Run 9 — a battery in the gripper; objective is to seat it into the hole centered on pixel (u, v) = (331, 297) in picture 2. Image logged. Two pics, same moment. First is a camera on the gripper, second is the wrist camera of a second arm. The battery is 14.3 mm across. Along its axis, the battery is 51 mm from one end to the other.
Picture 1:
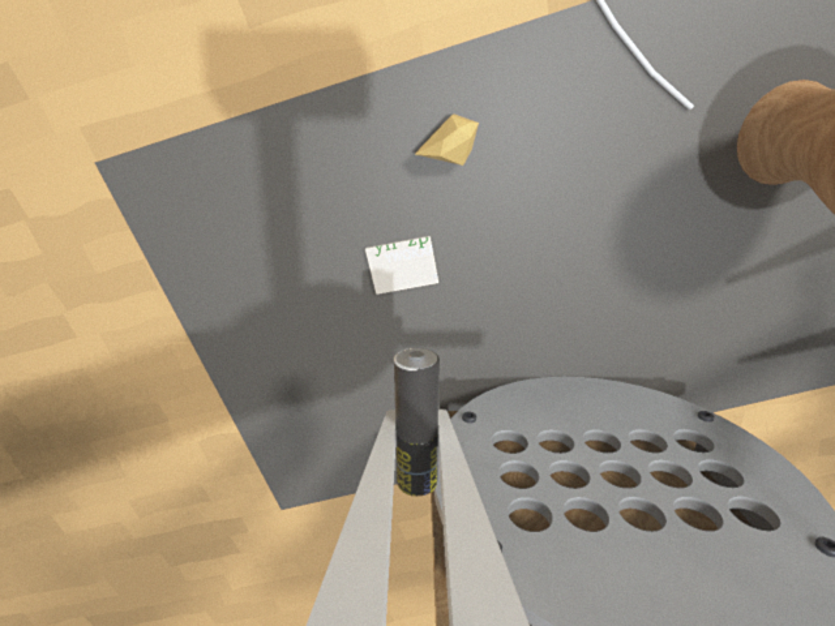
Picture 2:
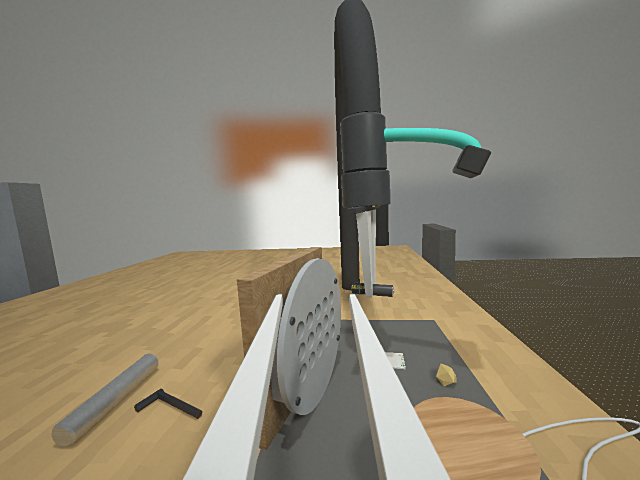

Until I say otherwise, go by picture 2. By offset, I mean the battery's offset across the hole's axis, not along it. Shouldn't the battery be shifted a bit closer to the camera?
Yes

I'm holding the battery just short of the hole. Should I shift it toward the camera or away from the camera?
I should shift it toward the camera.

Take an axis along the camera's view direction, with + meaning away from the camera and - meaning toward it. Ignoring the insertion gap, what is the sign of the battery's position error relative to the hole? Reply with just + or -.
+

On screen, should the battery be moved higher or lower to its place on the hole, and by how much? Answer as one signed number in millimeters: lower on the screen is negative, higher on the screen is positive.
-14.1 mm

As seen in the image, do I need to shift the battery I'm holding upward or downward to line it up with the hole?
downward
